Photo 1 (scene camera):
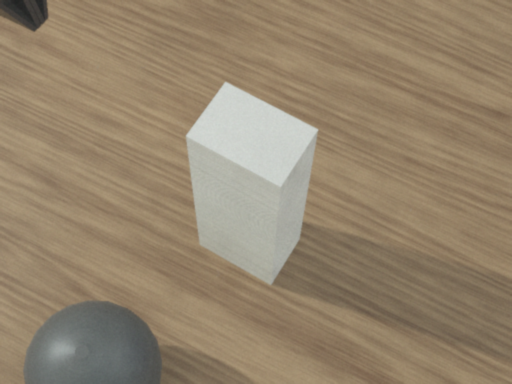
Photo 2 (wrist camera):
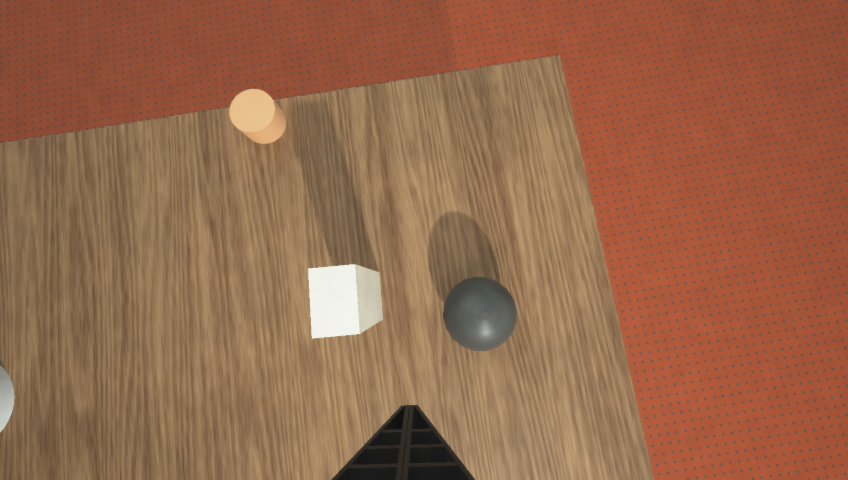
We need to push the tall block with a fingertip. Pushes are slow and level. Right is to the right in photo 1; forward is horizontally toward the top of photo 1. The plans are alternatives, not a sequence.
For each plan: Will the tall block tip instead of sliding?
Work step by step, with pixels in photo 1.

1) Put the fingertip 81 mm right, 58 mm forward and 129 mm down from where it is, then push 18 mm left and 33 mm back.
Center of mass: (250, 195)
Path: (270, 90) to (233, 150)
The push is 106 mm up, and the edge of the base is 18 mm past the center of mass.
Tipping takes table friction over about 0.2, and most tables have more.
Answer: Yes.

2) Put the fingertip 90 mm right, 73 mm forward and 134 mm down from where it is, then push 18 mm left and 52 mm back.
Center of mass: (250, 195)
Path: (287, 70) to (251, 161)
The push is 101 mm up, and the edge of the base is 17 mm past the center of mass.
Tipping takes table friction over about 0.2, and most tables have more.
Answer: Yes.

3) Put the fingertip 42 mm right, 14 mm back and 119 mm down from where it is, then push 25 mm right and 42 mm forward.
Center of mass: (250, 195)
Path: (183, 215) to (241, 131)
The push is 116 mm up, and the edge of the base is 18 mm past the center of mass.
Tipping takes table friction over about 0.2, and most tables have more.
Answer: Yes.

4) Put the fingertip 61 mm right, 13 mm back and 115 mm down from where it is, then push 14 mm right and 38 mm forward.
Center of mass: (250, 195)
Path: (226, 210) to (257, 134)
The push is 120 mm up, and the edge of the base is 17 mm past the center of mass.
Tipping takes table friction over about 0.1, and most tables have more.
Answer: Yes.
